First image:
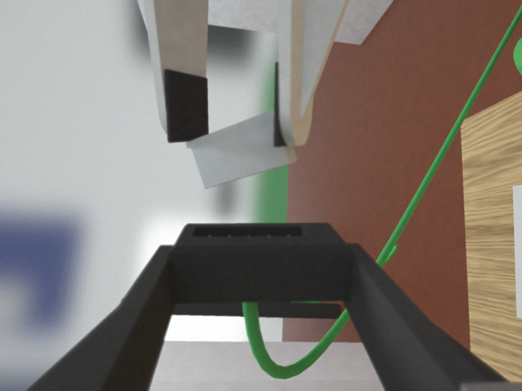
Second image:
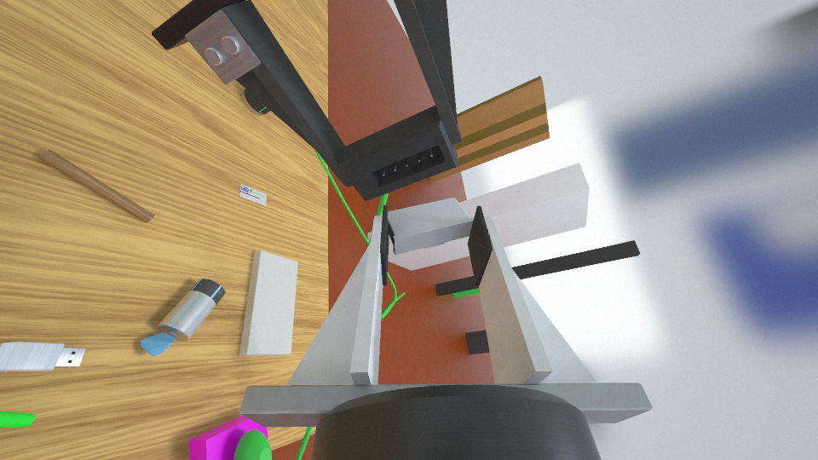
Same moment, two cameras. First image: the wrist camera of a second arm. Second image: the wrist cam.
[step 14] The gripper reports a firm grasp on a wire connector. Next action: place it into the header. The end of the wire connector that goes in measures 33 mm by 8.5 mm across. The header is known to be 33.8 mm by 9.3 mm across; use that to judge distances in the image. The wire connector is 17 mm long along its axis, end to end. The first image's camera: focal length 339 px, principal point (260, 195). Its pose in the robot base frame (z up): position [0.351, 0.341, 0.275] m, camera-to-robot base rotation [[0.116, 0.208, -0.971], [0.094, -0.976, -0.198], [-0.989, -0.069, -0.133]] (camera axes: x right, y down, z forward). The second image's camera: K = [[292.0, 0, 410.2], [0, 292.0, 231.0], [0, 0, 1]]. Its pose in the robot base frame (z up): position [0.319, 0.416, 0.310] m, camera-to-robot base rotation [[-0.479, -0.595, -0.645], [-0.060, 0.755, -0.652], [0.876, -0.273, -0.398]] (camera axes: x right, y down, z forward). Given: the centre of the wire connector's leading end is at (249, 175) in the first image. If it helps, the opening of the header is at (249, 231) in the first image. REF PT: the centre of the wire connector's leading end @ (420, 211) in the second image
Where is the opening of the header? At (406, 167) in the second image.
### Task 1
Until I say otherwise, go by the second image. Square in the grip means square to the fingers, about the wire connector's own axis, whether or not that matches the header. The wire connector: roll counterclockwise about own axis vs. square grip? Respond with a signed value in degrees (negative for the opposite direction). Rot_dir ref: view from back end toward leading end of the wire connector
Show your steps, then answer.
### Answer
Across its leading end, its midline runs from (384, 219) to (453, 204)
Square in the fingers, that would run from (384, 219) to (453, 204)
So it's rolled about 0°
Final answer: 0
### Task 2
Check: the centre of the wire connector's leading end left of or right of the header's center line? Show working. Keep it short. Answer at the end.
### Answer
Leading end at (420, 211), header at (406, 167)
Gap along the axis ≈ 15.1 mm
Pushed straight in, it lands at (419, 190)
Its miss has a component of 11.4 px right
Scale that way ≈ 2.16 px/mm
Offset = 11.4 / 2.16 = 5.3 mm
Final answer: Right
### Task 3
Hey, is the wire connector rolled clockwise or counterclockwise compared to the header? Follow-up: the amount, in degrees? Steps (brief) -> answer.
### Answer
Across its leading end, its midline runs from (384, 219) to (453, 204)
Matched to the header, that would run from (388, 230) to (452, 191)
So it's rolled about 26° clockwise
Final answer: Clockwise, 26°
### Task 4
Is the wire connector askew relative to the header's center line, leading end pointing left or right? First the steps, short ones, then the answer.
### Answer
Leading end at (420, 211)
10 mm back along its center line: (428, 226)
If it were straight, that would be at (421, 227)
The difference has a component of 7.7 px right
At about 2.38 px/mm, that's 7.7 / 2.38 = 3.2 mm
Its back end leans asin(3.2 / 10) = 19° that way, so its leading end points left
Final answer: Left
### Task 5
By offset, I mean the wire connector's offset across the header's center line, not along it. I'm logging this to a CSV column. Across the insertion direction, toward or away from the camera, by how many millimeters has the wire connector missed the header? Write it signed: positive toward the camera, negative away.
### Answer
-13.0
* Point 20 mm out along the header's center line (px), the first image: (249, 166)
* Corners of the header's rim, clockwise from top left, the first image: (195, 227), (301, 226), (307, 236), (191, 236)
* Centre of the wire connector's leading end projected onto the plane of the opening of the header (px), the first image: (249, 218)
